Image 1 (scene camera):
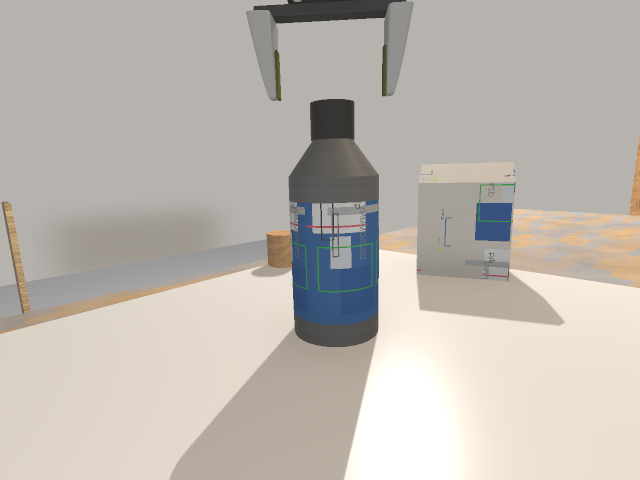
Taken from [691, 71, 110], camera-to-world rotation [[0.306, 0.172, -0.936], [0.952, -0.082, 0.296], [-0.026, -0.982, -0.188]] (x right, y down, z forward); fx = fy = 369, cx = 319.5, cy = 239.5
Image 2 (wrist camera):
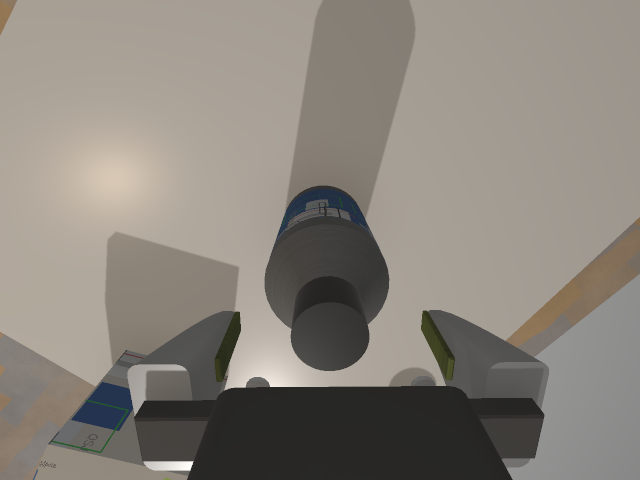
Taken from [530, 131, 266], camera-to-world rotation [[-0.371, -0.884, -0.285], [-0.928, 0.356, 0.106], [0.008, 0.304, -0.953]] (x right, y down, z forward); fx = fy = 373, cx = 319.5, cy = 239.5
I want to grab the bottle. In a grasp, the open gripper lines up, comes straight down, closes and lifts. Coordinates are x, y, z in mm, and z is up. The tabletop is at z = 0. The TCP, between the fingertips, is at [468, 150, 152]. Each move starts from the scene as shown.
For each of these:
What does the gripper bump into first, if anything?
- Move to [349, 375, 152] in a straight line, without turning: Nothing
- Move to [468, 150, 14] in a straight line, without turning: The bottle
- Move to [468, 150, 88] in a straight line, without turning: The bottle
